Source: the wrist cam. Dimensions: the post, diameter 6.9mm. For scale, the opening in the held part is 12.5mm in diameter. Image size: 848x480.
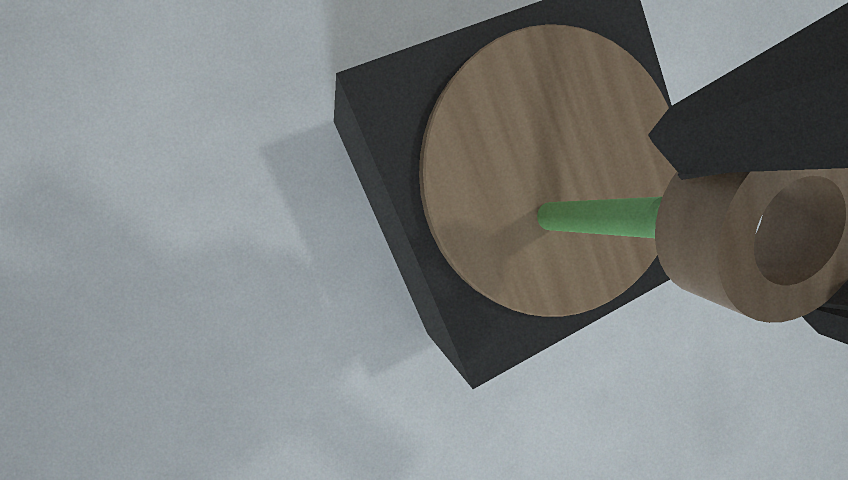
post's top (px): [668, 217]
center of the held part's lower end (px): [724, 218]
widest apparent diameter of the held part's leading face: 169 px
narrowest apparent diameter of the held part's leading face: 126 px
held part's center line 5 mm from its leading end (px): [762, 225]
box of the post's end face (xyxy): [654, 200, 682, 234]
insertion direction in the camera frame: [-0.24, -0.07, 0.97]
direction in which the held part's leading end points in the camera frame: [-0.20, -0.23, 0.95]
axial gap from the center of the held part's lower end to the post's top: 10 mm
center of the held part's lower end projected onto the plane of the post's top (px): [661, 217]
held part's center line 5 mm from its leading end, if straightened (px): [765, 218]
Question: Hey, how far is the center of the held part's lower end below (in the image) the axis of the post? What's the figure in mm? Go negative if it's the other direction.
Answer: 0
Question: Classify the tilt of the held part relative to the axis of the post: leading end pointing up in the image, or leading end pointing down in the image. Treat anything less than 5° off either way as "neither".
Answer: up
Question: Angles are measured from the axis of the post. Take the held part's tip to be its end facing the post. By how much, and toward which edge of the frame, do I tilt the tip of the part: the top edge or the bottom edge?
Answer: 9° toward the bottom edge
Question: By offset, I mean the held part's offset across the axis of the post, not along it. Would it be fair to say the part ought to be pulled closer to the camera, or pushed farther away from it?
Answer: pushed
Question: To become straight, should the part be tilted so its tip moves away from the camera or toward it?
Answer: It should be tilted so its tip moves toward the camera.
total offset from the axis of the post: 1 mm
